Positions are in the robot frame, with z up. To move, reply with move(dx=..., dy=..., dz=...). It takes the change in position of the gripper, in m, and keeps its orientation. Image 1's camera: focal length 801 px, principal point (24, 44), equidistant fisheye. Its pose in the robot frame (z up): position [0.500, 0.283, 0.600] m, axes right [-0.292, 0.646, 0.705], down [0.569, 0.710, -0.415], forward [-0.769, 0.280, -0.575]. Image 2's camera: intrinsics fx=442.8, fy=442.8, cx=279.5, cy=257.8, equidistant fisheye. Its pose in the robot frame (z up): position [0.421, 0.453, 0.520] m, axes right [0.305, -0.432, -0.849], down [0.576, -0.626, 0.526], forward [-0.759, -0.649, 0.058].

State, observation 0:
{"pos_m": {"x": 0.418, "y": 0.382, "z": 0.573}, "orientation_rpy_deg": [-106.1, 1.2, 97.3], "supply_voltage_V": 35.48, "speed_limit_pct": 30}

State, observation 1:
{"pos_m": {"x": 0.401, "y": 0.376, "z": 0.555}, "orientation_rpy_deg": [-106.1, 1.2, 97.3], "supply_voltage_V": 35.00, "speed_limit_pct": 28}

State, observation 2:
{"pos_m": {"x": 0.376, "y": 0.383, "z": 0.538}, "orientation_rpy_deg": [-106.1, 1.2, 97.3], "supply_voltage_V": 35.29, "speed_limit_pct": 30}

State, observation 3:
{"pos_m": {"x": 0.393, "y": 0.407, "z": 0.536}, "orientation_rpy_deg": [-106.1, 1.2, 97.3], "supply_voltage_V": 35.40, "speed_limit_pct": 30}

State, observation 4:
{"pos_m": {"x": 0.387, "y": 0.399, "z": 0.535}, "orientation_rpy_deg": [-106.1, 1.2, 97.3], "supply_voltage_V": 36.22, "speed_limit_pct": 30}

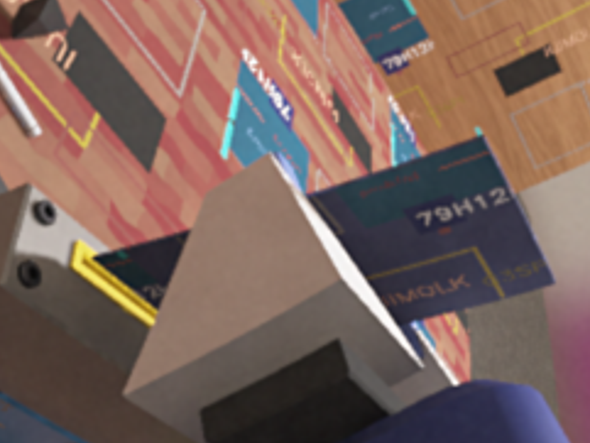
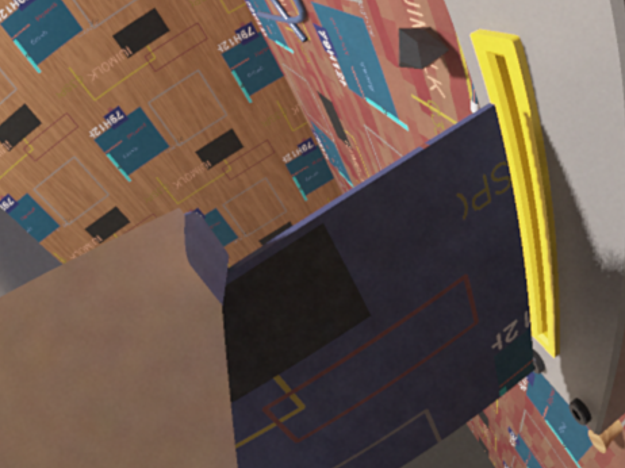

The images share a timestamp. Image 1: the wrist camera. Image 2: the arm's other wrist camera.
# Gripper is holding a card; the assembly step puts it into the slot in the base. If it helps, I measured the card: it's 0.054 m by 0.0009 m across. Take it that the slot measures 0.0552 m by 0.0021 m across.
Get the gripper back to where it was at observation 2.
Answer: move(dx=-0.011, dy=-0.016, dz=0.003)

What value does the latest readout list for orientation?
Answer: [-106.1, 1.2, 97.3]

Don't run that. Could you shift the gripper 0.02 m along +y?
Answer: move(dx=0.000, dy=0.020, dz=0.000)
